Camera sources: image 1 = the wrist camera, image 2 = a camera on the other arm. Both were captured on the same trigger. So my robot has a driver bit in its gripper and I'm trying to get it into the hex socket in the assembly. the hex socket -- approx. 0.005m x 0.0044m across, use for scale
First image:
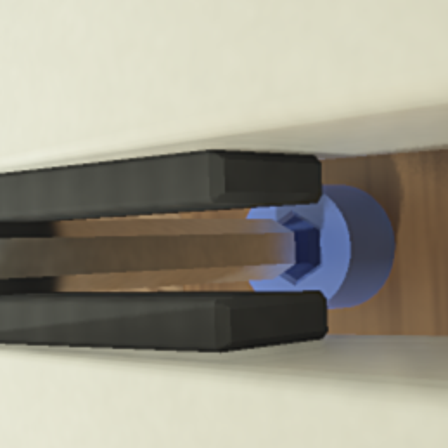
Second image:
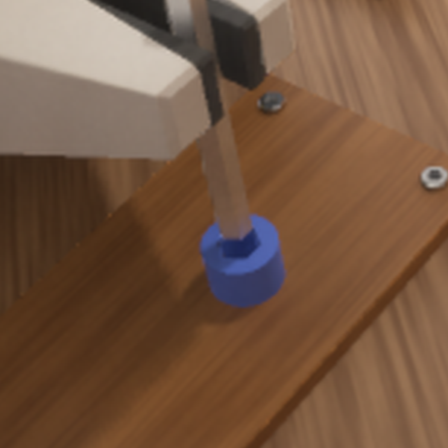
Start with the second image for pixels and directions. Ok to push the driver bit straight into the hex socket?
Yes. It's lined up and straight, so slide it straight in.
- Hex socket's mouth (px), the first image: [293, 248]
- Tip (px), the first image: [274, 248]
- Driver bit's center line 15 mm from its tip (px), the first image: [144, 253]
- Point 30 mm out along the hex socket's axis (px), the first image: [7, 258]
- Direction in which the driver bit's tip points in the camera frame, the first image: [0.73, -0.01, 0.69]
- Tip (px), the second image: [235, 228]
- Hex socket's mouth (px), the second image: [239, 243]
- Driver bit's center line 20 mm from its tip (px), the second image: [208, 108]
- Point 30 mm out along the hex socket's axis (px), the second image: [198, 59]
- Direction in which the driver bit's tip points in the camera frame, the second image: [0.05, 0.71, 0.71]
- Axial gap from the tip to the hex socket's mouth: 0.0027 m
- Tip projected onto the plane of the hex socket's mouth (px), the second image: [238, 243]
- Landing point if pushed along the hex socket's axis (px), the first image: [294, 247]
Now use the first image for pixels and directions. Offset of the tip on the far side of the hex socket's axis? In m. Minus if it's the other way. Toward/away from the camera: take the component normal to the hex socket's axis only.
-0.0001
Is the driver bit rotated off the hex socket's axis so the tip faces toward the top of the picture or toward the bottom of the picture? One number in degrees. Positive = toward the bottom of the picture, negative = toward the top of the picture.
0
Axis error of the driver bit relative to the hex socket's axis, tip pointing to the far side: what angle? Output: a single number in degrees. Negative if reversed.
0
